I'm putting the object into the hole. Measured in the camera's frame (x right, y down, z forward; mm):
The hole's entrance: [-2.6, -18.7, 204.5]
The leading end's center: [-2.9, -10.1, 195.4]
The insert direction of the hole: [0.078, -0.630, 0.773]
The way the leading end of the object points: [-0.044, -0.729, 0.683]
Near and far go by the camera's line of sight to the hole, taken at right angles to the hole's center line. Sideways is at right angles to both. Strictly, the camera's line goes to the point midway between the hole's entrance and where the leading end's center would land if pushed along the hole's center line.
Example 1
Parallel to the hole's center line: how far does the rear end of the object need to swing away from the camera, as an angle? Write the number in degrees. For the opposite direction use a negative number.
-7
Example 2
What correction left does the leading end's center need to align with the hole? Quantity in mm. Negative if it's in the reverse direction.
+0.8
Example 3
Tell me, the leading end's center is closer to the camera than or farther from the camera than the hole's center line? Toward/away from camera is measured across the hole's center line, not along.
farther
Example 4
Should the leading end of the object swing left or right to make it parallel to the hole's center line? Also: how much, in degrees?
8° right
